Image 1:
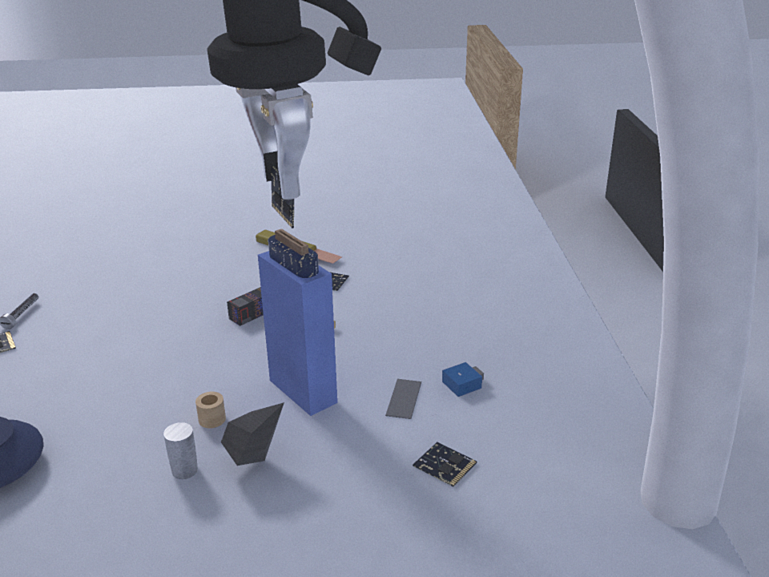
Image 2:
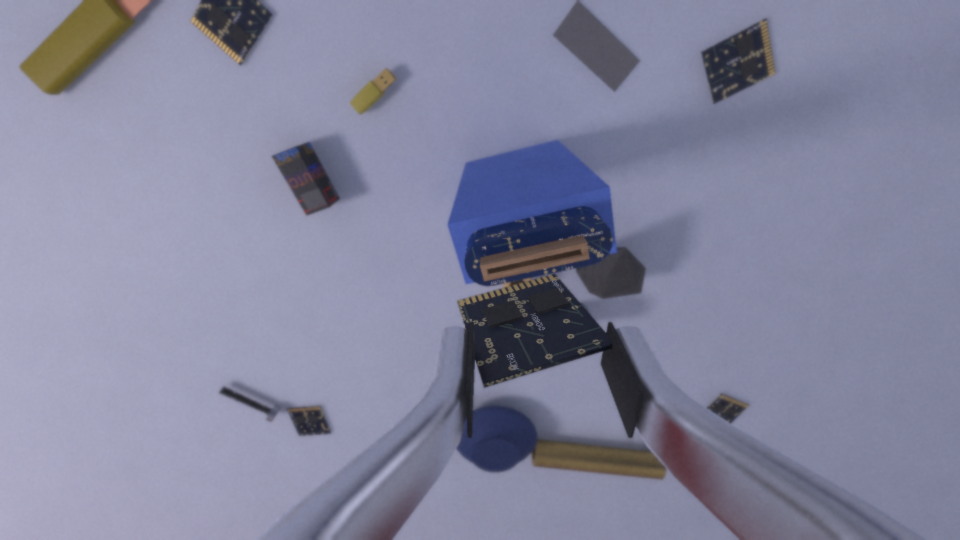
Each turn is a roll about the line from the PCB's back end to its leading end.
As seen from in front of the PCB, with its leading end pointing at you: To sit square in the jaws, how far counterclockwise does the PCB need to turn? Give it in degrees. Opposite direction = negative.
10
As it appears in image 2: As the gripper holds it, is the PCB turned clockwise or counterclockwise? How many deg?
Counterclockwise, 10 degrees
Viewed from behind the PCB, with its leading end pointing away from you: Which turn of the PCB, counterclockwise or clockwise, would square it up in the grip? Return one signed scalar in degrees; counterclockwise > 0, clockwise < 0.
-10
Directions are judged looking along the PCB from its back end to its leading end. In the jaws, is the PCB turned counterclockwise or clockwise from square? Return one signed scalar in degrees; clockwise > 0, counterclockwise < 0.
-10
